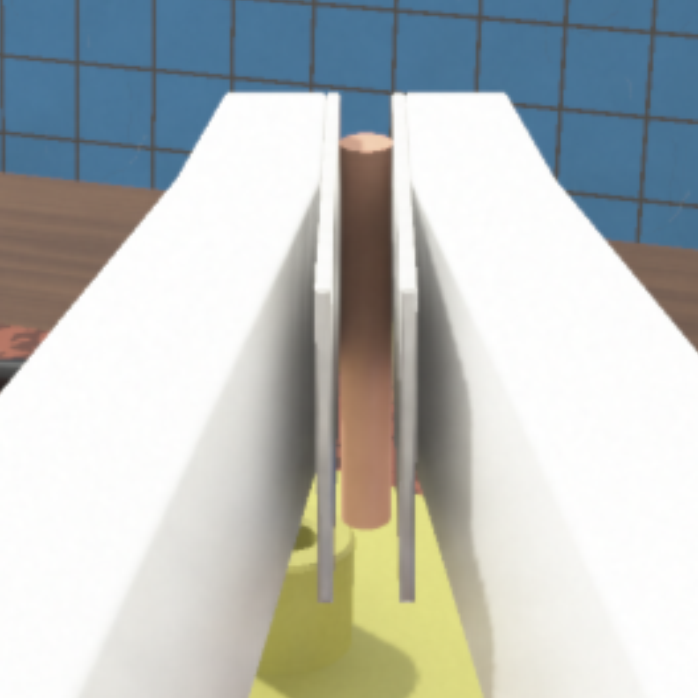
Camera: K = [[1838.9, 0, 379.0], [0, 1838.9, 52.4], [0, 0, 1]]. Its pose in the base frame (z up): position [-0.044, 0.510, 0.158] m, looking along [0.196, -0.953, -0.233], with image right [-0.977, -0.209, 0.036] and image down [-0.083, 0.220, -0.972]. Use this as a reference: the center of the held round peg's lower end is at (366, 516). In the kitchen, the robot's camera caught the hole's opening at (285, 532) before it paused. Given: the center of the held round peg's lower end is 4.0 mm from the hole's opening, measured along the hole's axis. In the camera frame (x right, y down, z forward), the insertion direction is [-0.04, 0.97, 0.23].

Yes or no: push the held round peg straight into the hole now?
No. Tilt the held round peg's tail end 3 deg further from the camera, pivoting on its bottom. Move the held round peg 6.8 mm to the left and 4.4 mm further from the camera. Then guide it straight in.

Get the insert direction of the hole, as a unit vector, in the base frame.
[0.00, 0.00, -1.00]

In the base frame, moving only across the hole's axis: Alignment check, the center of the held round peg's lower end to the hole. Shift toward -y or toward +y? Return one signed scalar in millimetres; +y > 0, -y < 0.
-2.7

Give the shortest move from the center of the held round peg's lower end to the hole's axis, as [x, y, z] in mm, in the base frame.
[7.6, -2.7, 0.0]
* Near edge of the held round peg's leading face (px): (366, 530)
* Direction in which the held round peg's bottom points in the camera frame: [0.00, 0.96, 0.29]
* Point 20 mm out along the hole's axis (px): (291, 314)
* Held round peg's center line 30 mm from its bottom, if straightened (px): (379, 171)
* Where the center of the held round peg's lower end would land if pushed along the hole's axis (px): (364, 560)
